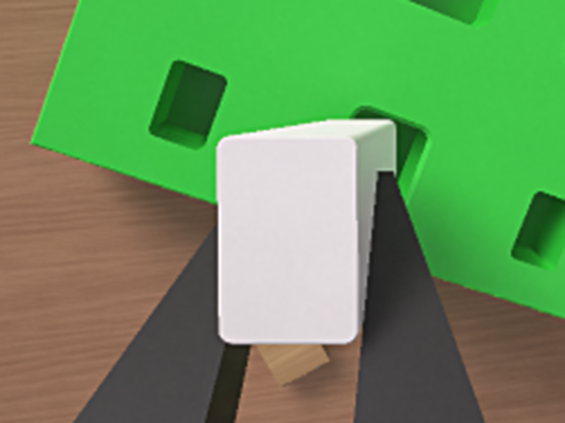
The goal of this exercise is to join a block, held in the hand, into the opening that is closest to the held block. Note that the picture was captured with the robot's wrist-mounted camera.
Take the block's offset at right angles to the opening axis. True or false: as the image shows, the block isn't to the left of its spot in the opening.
False
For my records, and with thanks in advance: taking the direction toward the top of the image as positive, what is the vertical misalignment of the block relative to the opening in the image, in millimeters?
+2.6 mm
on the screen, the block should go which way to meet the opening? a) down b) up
a
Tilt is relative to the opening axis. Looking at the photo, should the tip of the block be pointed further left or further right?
It should be pointed further left.
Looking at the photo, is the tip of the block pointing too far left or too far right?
It's pointing too far right.
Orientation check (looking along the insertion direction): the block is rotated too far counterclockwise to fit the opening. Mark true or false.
True
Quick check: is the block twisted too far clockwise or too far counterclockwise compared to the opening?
counterclockwise
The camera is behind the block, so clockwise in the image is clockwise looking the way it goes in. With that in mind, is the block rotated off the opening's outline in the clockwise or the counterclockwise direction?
It's rotated off in the counterclockwise direction.
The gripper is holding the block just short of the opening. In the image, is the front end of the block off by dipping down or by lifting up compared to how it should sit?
down
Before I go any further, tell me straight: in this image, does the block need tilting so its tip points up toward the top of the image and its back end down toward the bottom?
Yes
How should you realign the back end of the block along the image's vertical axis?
Tilt it down
